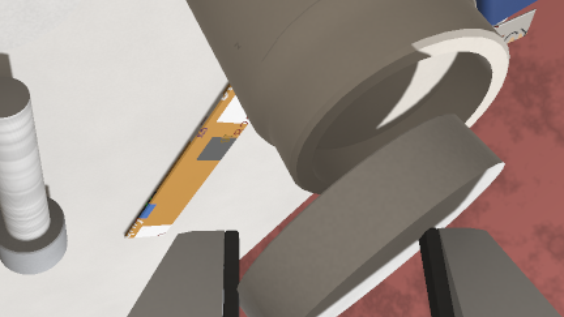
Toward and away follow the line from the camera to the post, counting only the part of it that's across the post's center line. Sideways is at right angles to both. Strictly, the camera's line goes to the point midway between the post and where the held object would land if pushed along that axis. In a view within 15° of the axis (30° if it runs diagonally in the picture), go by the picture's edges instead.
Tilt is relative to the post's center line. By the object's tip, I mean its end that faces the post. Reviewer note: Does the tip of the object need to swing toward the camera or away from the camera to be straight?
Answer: The tip needs to swing 11° away from the camera.
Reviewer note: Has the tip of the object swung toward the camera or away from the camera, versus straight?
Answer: The tip has swung 11° toward the camera.
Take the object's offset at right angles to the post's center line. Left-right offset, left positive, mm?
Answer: 16 mm
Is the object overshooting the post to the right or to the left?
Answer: left
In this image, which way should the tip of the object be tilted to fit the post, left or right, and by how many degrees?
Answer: Right, 10 degrees
